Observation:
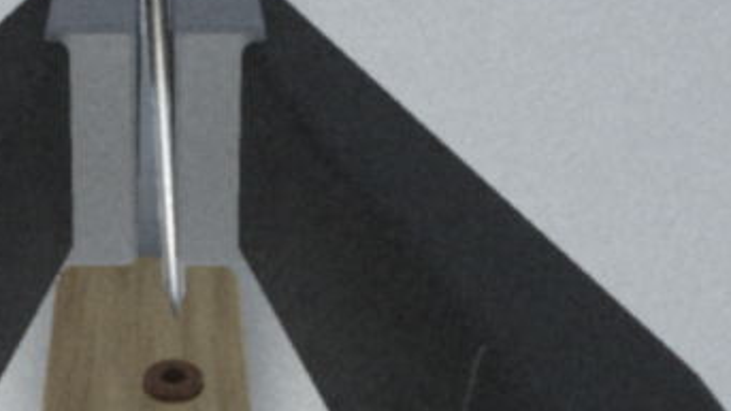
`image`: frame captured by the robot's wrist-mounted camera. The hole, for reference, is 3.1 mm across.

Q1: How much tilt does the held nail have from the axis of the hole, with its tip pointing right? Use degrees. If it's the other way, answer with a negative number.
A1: 4
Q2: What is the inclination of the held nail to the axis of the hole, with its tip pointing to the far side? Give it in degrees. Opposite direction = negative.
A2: -4
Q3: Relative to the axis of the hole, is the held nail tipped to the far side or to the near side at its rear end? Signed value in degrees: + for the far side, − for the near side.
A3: 4
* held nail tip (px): [176, 317]
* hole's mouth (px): [173, 374]
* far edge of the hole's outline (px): [173, 366]
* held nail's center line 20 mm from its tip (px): [166, 150]
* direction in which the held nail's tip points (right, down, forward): [0.06, 0.97, 0.25]
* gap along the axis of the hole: 0.0071 m
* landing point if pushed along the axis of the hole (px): [176, 372]
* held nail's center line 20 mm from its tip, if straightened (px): [177, 155]
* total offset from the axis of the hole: 0.0006 m
